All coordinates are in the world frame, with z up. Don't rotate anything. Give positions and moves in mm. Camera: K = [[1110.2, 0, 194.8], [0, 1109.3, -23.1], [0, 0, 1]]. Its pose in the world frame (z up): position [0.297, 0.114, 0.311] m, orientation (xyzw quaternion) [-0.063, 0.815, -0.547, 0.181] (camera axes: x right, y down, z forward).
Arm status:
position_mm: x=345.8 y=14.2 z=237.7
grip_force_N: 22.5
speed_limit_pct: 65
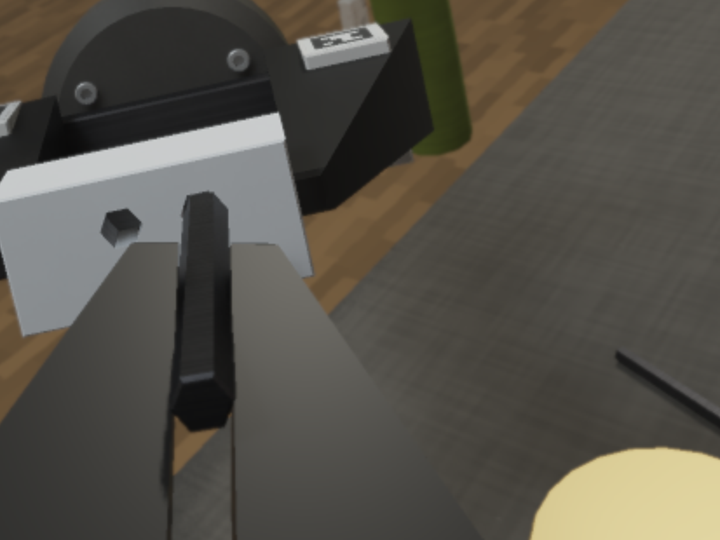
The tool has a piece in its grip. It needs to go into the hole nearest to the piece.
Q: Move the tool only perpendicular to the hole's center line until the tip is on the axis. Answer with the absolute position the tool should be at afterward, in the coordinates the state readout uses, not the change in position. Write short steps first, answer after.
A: Now at x=345.8 y=14.2 z=237.7
Move by x=1.0 y=1.2 z=-3.2
x: 345.8 + 1.0 = 346.8
y: 14.2 + 1.2 = 15.4
z: 237.7 - 3.2 = 234.5
Answer: x=346.8 y=15.4 z=234.5
